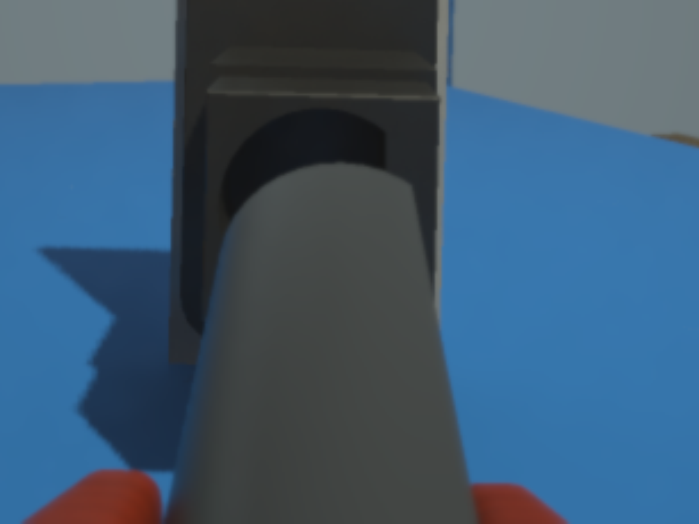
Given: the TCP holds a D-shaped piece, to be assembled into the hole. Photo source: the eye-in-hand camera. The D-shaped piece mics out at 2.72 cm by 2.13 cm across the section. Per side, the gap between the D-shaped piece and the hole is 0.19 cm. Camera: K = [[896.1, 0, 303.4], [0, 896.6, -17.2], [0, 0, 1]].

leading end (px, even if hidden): (338, 267)
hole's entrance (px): (320, 210)
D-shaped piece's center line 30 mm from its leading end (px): (342, 469)
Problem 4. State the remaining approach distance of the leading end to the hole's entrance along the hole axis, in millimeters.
Can't tell exactly when looking along the axis: probably 29 to 43 mm. A look from the side would settle it.
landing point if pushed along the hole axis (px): (334, 197)
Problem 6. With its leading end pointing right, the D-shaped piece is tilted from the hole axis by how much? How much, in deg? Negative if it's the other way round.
0
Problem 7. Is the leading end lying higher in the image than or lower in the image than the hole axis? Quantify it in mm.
higher, 2.1 mm
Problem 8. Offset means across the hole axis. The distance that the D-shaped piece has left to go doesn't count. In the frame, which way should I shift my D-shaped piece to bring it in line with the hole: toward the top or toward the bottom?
bottom
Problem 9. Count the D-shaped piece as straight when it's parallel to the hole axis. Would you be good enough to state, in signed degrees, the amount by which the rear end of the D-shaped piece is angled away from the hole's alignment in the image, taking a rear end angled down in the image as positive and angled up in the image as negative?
+14°
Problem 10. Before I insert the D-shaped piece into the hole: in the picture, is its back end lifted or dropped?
Dropped
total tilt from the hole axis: 14°
